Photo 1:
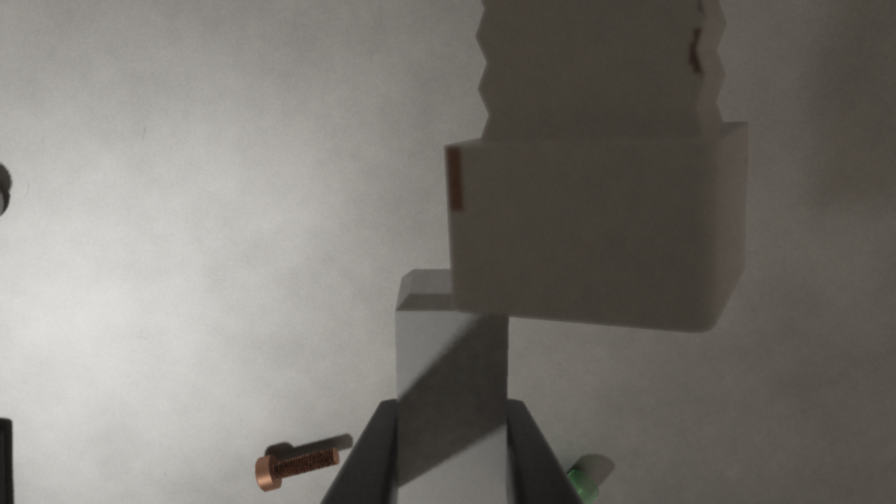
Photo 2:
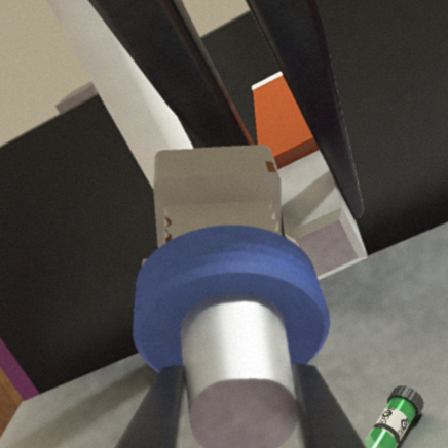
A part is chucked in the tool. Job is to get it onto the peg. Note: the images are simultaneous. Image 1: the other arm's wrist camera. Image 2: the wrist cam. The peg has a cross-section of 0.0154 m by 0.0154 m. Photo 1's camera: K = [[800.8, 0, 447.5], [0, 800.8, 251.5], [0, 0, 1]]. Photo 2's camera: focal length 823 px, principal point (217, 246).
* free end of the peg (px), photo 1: (451, 280)
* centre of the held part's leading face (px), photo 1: (605, 288)
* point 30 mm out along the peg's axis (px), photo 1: (451, 66)
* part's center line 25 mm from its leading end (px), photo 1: (603, 53)
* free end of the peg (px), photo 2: (327, 249)
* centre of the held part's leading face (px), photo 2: (214, 200)
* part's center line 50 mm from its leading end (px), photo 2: (230, 314)
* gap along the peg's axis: 7.4 mm
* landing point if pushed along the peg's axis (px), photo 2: (215, 188)
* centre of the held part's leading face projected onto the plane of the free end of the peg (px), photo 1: (602, 351)
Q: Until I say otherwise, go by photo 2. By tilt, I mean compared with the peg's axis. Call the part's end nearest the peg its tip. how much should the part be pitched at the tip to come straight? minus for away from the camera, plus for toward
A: -2.1°
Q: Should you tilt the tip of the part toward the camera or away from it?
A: away
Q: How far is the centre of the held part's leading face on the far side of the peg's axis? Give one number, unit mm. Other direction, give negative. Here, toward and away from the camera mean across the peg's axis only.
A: -18.9
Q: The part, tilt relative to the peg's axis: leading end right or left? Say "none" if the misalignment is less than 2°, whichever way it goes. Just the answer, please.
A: left
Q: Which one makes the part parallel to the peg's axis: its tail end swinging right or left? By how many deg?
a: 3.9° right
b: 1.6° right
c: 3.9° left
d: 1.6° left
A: c
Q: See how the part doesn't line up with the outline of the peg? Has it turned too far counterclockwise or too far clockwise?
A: clockwise
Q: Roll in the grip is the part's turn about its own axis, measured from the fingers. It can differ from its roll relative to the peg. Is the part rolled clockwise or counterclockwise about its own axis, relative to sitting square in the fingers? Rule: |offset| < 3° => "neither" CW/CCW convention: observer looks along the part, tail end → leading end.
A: neither
